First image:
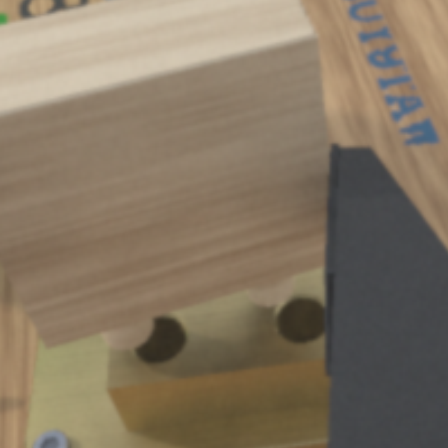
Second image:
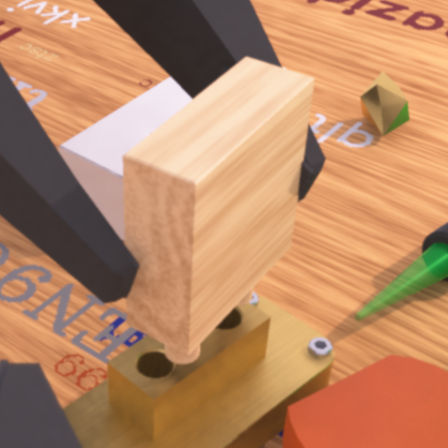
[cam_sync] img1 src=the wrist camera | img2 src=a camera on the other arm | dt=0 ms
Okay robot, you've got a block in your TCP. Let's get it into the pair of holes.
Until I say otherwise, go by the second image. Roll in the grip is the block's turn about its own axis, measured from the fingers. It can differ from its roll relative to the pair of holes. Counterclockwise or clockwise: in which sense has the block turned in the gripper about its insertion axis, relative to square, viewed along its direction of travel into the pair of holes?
Counterclockwise
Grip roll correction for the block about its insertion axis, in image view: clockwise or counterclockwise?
clockwise
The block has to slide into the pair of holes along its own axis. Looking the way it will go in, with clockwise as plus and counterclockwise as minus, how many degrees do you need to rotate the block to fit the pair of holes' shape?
+11°
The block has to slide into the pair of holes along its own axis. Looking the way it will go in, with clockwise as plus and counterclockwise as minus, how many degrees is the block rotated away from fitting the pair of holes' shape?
-11°
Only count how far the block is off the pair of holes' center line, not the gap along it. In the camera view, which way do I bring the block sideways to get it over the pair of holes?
To the left
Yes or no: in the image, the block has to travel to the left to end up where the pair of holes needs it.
Yes
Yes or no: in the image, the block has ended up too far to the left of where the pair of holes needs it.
No
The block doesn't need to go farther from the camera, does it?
No, it doesn't.
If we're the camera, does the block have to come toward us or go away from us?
toward us
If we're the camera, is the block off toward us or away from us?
away from us
